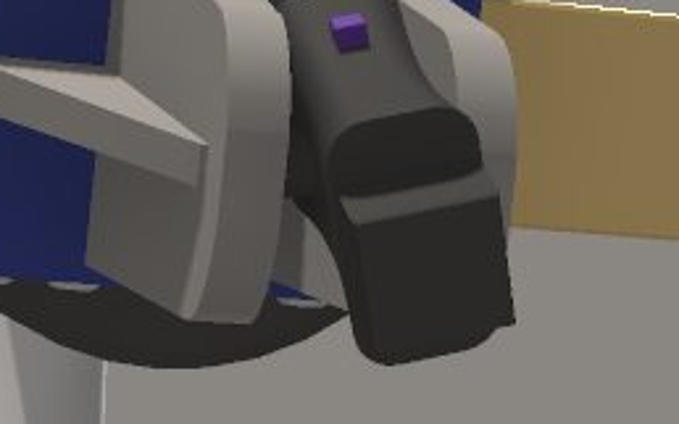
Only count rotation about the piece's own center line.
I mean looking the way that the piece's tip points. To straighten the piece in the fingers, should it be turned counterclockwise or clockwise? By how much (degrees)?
17° counterclockwise
